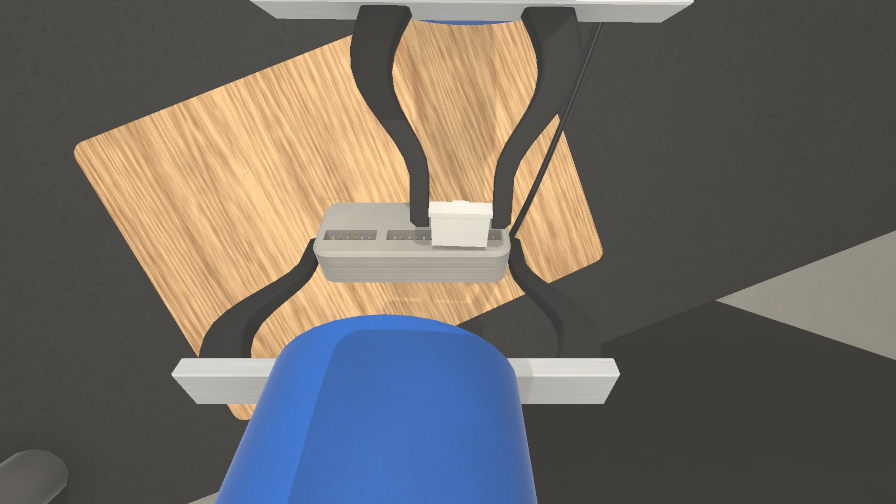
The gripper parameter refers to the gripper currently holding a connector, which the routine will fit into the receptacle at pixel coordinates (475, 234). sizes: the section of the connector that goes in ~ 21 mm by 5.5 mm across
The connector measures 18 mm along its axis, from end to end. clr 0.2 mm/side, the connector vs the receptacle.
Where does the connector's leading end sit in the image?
[459, 241]

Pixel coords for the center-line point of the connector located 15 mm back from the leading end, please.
[460, 213]

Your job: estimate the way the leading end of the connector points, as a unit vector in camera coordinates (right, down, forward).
[0.00, 0.65, 0.76]

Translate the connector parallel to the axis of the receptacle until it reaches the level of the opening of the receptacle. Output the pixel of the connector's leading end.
[459, 246]

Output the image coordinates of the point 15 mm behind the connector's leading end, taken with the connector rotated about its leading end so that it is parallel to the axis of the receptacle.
[460, 212]

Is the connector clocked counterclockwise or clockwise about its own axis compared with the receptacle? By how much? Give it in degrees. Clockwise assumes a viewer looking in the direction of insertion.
clockwise, 2°

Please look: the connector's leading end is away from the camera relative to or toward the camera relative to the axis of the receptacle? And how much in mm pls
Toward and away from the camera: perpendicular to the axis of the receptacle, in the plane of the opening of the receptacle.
toward, 7.2 mm

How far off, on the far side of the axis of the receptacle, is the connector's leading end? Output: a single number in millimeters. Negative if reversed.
-7.2

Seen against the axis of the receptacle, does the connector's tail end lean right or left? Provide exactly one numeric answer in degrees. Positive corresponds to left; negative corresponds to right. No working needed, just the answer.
0

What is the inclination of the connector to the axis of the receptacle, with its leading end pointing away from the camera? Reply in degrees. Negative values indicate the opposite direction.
2
